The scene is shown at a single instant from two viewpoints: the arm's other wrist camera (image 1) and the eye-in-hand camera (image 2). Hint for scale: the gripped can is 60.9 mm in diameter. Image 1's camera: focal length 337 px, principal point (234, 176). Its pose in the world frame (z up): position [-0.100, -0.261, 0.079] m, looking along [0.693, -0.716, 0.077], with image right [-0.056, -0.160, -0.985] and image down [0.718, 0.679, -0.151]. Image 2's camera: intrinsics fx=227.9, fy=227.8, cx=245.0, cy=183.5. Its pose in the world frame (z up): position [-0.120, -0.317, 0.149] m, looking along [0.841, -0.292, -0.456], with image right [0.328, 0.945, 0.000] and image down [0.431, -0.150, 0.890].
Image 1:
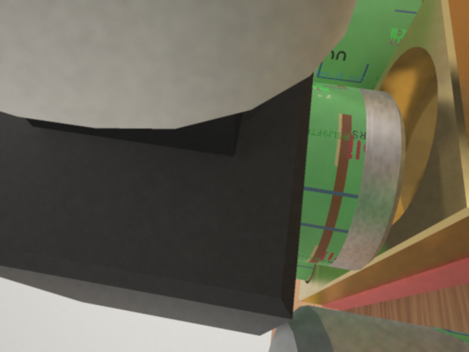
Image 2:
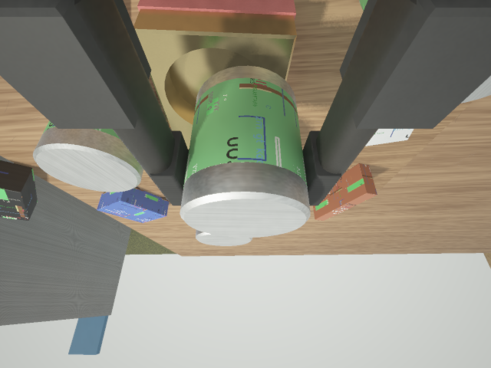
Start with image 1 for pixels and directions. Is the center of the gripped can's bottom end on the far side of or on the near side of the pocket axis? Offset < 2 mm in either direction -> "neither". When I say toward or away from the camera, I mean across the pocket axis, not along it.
near side
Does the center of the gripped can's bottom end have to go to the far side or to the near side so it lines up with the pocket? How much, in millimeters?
far side, 8.6 mm
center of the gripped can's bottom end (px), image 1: (368, 182)
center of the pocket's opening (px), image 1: (389, 140)
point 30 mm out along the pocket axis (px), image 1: (307, 129)
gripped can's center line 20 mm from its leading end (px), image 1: (310, 173)
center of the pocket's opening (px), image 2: (217, 98)
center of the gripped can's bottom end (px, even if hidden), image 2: (246, 108)
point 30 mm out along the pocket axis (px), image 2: (215, 135)
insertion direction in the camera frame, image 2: [0.00, -0.89, 0.46]
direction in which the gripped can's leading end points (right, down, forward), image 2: [0.01, -0.89, 0.46]
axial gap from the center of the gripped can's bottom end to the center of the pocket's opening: 7.4 mm
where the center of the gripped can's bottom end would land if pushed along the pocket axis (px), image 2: (246, 99)
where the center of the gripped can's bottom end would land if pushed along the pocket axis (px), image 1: (390, 185)
